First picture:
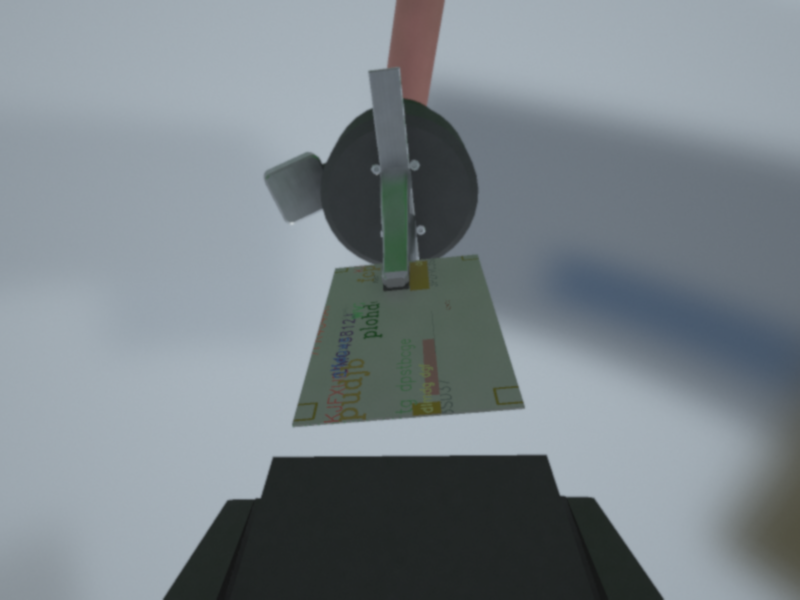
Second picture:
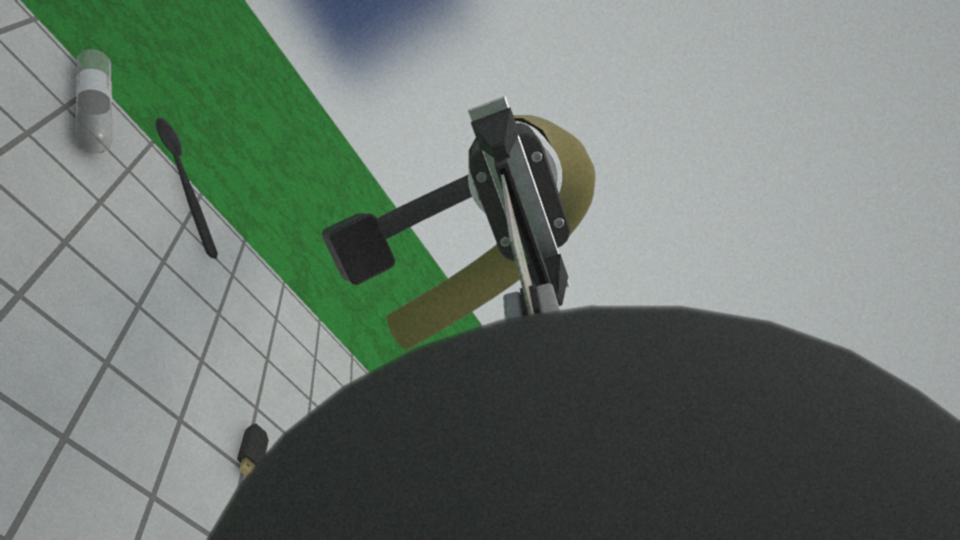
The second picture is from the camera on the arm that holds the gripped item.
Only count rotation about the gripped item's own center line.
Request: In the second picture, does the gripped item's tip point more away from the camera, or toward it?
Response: away
